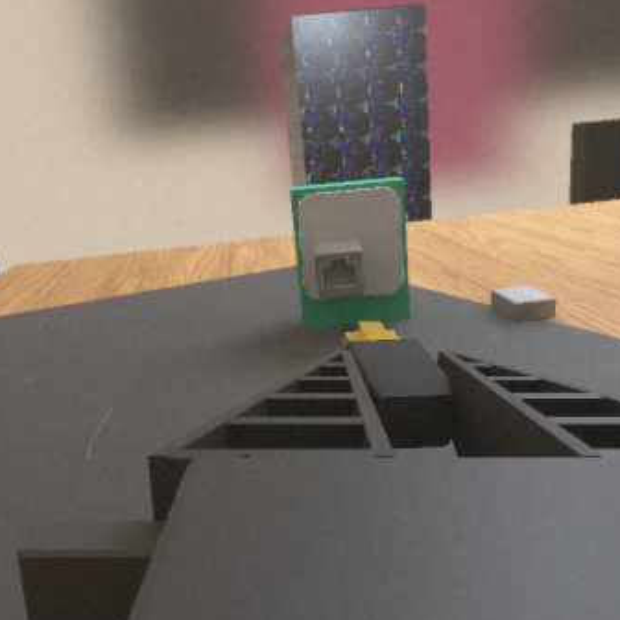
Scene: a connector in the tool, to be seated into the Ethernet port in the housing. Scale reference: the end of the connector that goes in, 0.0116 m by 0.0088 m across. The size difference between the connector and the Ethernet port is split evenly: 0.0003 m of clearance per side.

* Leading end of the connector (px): [368, 344]
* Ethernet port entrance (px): [340, 275]
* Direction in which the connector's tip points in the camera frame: [-0.10, -0.36, 0.93]
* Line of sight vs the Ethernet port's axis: 11 degrees
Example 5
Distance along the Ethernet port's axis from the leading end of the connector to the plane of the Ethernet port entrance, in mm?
Can't tell exactly from nearly end-on: about 75 to 101 mm. A look from the side would help.
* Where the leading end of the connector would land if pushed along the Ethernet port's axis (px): [349, 276]
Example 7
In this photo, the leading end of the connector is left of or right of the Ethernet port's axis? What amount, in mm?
Right, 3 mm
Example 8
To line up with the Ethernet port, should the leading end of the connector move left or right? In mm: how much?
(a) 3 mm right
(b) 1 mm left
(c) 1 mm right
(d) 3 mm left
d
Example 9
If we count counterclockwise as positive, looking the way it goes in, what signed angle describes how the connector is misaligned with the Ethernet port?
-5°
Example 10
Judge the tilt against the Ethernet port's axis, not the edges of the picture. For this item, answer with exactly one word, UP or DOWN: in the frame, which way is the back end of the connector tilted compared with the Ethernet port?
DOWN
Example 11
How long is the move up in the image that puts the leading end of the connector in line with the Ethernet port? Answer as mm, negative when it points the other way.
0
